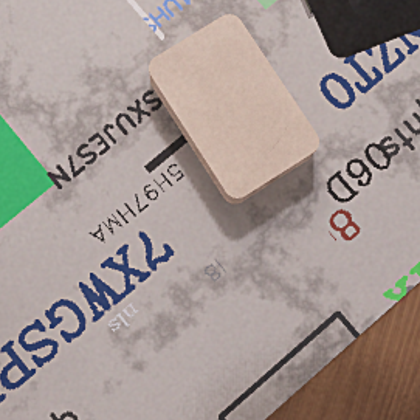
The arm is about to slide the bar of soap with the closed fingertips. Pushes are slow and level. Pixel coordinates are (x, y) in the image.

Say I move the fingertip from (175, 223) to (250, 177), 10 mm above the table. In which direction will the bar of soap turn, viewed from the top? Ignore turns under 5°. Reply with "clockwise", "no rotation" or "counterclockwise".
counterclockwise
